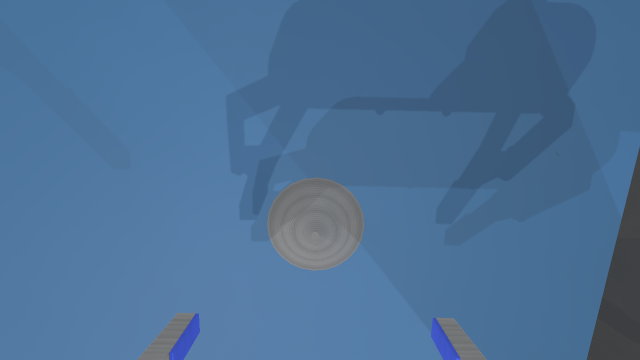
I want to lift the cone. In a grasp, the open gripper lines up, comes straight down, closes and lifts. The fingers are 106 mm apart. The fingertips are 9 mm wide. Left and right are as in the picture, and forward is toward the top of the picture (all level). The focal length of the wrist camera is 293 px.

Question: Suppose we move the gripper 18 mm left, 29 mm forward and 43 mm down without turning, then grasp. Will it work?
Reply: No.

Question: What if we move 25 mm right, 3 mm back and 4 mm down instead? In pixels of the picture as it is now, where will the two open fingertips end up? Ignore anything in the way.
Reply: (256, 322) and (480, 326)
